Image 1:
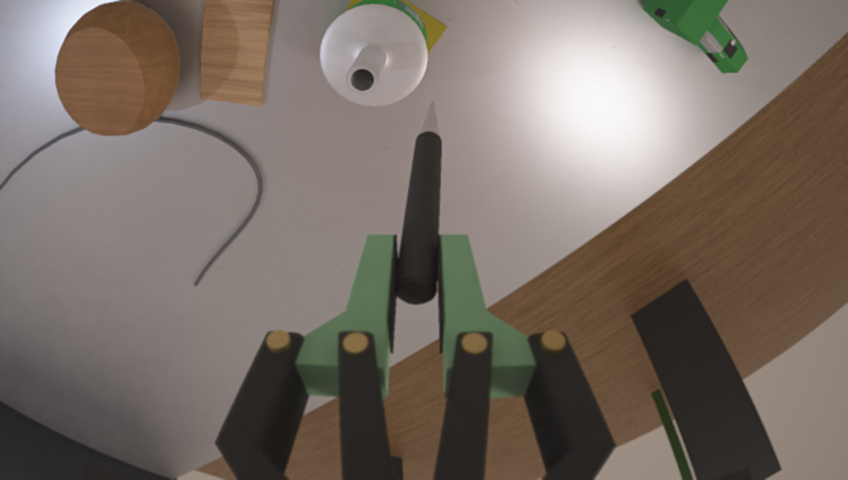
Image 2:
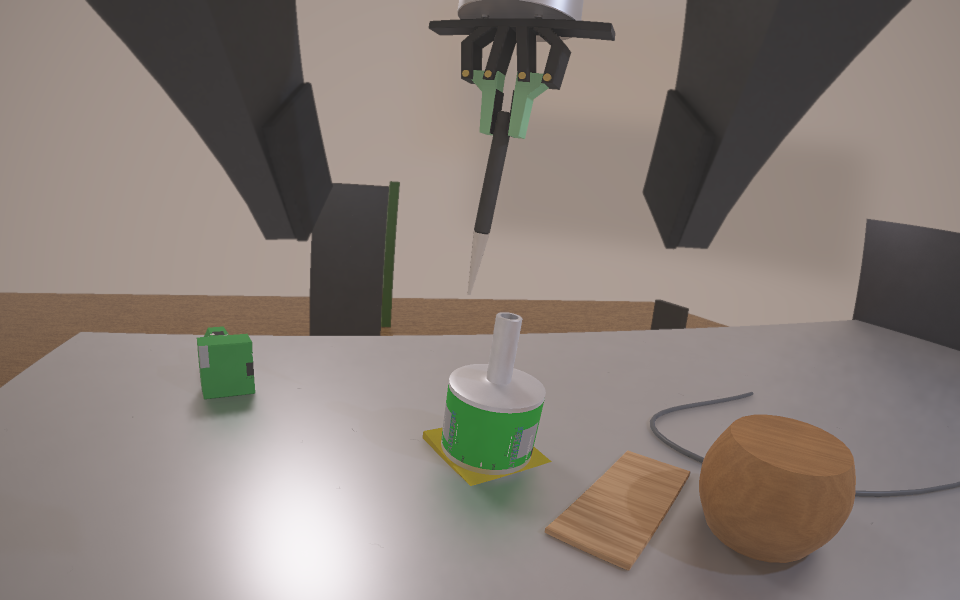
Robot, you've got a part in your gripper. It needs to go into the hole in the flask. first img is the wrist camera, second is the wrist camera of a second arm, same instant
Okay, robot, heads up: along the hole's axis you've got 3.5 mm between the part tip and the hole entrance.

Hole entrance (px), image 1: (362, 79)
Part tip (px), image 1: (432, 103)
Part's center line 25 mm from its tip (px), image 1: (430, 125)
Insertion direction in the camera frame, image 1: [0.00, -0.63, 0.77]
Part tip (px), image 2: (468, 294)
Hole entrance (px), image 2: (509, 316)
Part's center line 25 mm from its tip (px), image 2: (476, 256)
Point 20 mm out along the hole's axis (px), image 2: (514, 283)
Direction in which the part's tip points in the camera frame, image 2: [-0.20, 0.95, 0.26]
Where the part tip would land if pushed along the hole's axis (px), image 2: (468, 300)
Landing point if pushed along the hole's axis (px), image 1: (432, 100)
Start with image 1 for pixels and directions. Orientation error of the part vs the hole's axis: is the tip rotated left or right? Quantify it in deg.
3° right
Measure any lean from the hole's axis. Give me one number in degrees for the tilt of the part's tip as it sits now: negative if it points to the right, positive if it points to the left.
-3°
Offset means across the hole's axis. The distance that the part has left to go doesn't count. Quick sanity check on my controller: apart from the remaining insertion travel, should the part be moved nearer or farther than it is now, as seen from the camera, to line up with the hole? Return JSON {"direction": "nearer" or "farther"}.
{"direction": "nearer"}
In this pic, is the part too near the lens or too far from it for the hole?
Too far
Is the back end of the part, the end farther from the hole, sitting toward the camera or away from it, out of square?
Away from it
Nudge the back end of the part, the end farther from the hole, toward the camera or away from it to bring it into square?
Toward the camera
